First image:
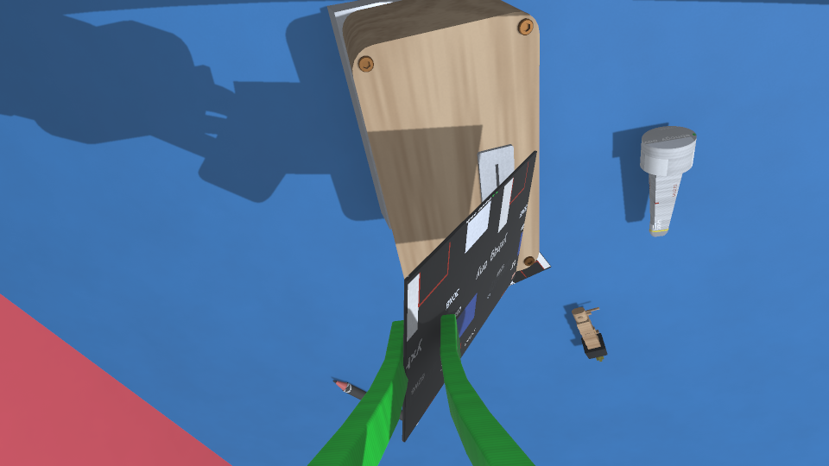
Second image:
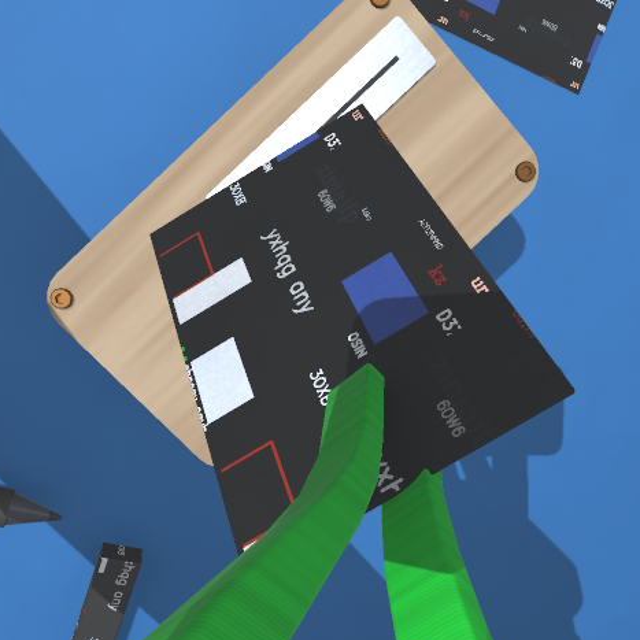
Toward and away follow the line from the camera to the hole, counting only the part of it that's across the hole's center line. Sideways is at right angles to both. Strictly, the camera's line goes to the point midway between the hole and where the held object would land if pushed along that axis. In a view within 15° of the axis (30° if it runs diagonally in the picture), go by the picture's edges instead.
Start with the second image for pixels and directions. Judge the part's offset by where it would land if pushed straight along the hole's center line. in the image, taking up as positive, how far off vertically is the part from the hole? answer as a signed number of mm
-14 mm

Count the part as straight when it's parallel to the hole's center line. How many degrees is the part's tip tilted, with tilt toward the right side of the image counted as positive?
-17°

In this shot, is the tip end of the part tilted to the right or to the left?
It's tilted to the left.

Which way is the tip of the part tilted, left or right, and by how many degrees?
Left, 17 degrees

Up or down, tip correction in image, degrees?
Down 37°

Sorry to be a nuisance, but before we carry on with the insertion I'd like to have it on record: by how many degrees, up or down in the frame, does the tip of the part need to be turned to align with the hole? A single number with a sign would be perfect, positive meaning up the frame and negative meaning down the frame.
-37°

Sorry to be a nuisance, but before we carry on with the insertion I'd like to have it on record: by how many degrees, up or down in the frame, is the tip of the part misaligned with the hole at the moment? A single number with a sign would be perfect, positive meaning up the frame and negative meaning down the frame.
+37°

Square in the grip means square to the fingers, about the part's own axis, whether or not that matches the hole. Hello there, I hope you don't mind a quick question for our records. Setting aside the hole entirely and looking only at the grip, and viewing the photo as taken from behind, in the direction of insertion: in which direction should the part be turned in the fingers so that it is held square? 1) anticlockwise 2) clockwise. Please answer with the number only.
1

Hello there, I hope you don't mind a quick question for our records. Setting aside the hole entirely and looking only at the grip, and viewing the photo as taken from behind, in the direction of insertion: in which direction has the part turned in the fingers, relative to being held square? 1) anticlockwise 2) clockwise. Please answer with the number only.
2

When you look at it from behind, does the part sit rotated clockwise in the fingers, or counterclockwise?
clockwise

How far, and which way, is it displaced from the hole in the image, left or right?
15 mm left

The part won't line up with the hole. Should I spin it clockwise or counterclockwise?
Spin it 10° counterclockwise.

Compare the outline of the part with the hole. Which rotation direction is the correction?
Counterclockwise
